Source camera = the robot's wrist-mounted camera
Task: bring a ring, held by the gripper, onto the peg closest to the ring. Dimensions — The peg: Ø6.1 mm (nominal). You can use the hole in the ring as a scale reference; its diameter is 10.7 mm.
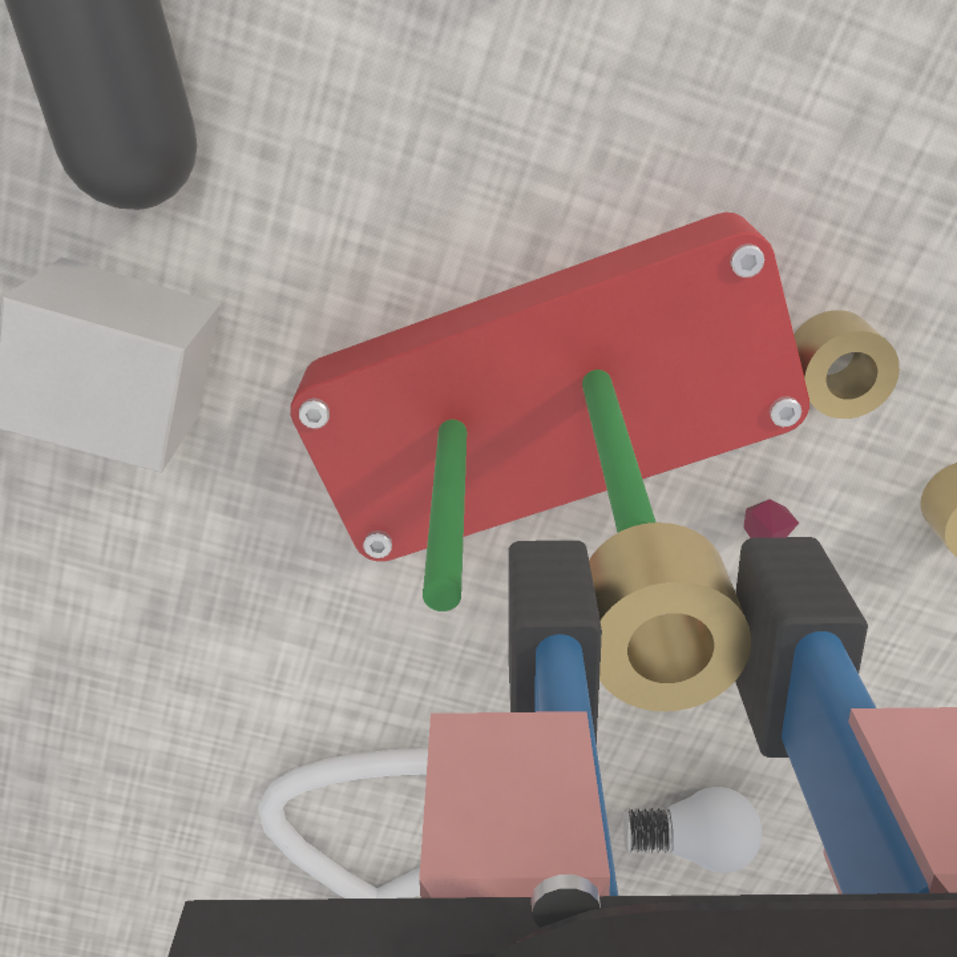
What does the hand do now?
It's lined up and straight, so push it straight on.
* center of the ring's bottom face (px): (653, 584)
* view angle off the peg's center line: 31.4°
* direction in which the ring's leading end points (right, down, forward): [0.01, -0.45, 0.89]
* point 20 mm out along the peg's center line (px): (660, 612)
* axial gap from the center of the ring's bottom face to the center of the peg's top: 0.0151 m
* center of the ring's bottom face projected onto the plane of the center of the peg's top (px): (637, 528)
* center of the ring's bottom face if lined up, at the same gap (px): (654, 591)
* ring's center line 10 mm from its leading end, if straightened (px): (665, 627)
